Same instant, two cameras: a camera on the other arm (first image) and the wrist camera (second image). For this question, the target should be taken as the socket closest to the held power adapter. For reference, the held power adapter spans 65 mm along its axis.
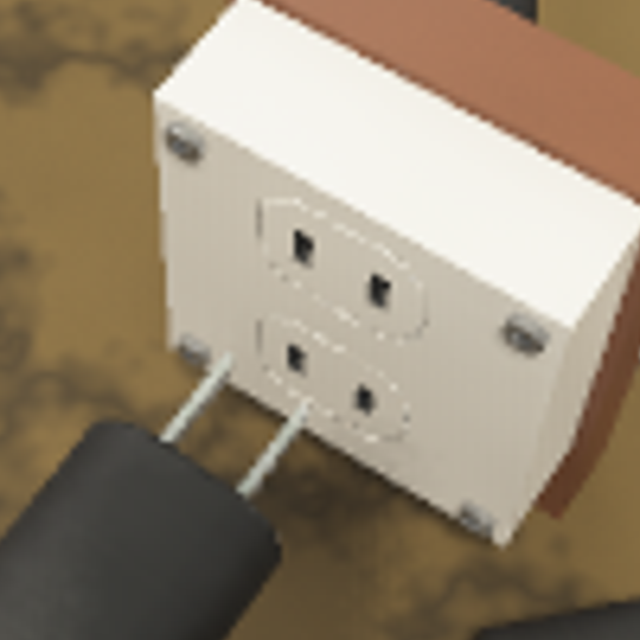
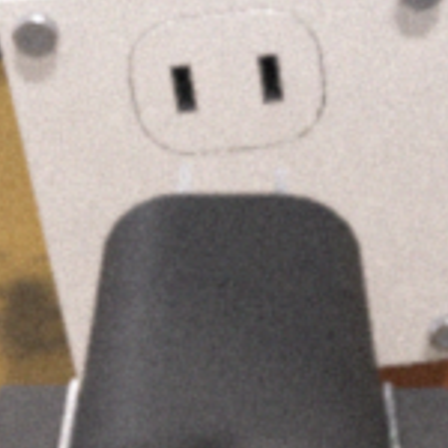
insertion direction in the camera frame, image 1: [0.55, -0.73, 0.40]
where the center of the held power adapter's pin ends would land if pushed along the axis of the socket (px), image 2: (233, 121)
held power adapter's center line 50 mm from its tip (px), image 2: (230, 434)
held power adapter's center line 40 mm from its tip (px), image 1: (97, 610)
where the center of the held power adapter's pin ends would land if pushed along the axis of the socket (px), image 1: (338, 293)
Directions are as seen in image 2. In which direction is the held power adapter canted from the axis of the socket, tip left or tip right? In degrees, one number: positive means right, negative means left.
0.0
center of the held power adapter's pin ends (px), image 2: (232, 185)
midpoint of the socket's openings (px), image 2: (227, 84)
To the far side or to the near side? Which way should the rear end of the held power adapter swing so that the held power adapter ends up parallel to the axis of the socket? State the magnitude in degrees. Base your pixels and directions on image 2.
0.0°
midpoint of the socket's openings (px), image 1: (340, 270)
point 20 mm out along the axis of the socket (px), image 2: (225, 150)
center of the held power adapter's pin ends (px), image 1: (266, 388)
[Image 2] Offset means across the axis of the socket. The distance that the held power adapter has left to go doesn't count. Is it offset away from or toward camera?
Away
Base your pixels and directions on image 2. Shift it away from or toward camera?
Toward
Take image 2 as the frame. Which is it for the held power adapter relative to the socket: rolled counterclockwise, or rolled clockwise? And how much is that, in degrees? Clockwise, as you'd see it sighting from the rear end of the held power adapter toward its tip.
clockwise, 8.2°
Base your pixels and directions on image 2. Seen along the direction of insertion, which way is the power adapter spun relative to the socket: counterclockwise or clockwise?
It's spun clockwise.
